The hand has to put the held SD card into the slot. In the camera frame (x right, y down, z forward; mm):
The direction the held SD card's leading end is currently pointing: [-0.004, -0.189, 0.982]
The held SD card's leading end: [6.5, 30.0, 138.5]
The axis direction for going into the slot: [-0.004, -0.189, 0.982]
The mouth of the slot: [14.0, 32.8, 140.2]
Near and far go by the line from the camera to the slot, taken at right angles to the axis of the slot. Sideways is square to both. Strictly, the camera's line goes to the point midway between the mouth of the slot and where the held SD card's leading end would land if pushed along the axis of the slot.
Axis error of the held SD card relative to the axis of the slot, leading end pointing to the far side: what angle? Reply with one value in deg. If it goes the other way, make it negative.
0
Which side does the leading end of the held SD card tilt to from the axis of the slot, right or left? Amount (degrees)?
0°
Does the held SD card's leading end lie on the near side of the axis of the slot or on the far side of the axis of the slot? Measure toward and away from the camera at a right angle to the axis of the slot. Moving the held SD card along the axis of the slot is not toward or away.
Near side
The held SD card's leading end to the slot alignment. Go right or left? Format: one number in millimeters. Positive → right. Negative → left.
6.8
